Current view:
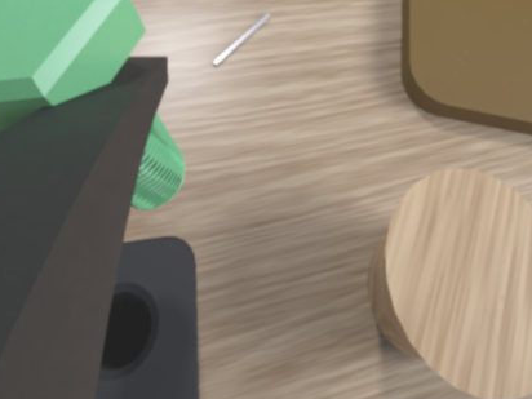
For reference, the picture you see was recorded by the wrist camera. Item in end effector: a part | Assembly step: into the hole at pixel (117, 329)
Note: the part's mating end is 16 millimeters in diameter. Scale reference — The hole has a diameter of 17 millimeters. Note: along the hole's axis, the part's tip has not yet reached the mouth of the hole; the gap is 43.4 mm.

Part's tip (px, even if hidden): (152, 174)
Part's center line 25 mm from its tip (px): (122, 140)
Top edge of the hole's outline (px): (125, 291)
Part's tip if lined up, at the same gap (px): (93, 319)
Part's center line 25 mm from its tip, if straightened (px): (145, 139)
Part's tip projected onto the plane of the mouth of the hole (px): (160, 214)
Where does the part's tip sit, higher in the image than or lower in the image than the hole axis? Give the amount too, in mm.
28 mm higher
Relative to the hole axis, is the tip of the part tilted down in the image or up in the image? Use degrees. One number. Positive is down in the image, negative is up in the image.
-0.9
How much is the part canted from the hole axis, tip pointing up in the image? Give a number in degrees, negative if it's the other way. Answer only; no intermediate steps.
+0.9
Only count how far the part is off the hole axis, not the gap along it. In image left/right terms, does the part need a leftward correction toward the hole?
Yes
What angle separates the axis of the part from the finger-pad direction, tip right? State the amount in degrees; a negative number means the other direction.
0.0
